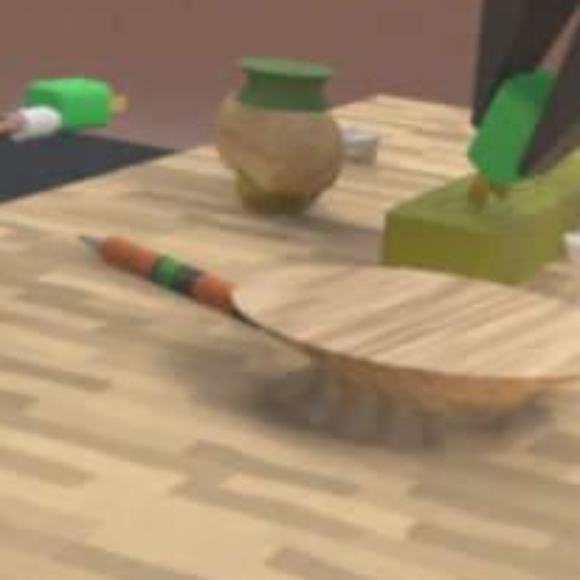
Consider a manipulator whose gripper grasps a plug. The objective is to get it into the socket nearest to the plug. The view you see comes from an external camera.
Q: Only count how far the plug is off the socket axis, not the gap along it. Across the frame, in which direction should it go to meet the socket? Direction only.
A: left
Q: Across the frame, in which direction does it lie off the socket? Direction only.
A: right
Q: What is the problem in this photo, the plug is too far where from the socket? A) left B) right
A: B
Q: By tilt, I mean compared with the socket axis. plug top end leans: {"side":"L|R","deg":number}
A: {"side":"R","deg":17}
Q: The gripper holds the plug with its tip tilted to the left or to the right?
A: The tip is tilted to the left.
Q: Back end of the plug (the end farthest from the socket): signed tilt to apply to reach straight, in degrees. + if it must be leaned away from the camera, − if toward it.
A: 25°
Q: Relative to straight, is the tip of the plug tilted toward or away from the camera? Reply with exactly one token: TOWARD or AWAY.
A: AWAY
